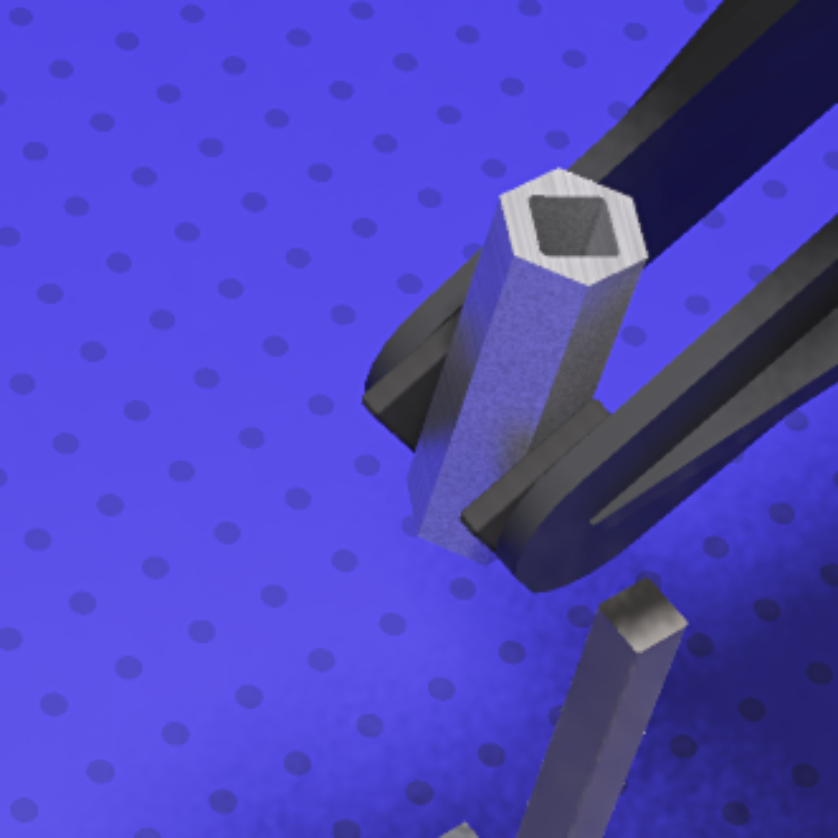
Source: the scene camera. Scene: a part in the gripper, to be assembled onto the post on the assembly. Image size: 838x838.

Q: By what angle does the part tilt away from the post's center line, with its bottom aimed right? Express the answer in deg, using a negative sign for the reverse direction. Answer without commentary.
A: -2
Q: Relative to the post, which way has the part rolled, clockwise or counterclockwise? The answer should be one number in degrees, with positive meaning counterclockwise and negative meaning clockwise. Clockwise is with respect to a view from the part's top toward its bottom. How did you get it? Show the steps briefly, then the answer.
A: Across its bottom, its midline runs from [410, 509] to [532, 510]
Matched to the post, that would run from [423, 533] to [520, 486]
So it's rolled about 28° clockwise
So: -28
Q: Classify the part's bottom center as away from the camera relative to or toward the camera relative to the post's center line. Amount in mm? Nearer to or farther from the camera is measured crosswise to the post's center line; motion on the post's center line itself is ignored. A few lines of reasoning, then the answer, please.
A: Bottom at [472, 510], post at [642, 614]
Gap along the axis ≈ 20.7 mm
Pushed straight on, it lands at [436, 631]
Its miss has a component of 81.4 px toward the camera
Scale that way ≈ 8.76 px/mm
Offset = 81.4 / 8.76 = 9.3 mm
So: Toward, 9.3 mm
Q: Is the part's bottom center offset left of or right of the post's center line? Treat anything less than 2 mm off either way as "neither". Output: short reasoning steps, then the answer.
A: Bottom at [472, 510], post at [642, 614]
Gap along the axis ≈ 20.7 mm
Pushed straight on, it lands at [436, 631]
Its miss has a component of 190.2 px left
Scale that way ≈ 10.62 px/mm
Offset = 190.2 / 10.62 = 17.9 mm
So: Left
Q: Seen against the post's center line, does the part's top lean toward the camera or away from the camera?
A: Away
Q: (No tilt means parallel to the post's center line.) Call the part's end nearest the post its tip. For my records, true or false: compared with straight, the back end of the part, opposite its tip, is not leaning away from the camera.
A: False
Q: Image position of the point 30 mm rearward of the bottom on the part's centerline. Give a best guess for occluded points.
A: [551, 287]
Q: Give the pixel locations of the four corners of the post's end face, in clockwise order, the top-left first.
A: [596, 605], [647, 576], [689, 624], [637, 653]
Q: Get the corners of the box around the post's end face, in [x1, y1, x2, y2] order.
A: [596, 576, 689, 653]
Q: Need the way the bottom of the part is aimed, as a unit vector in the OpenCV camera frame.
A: [-0.15, 0.62, 0.77]
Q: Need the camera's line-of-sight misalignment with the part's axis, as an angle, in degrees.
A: 41°
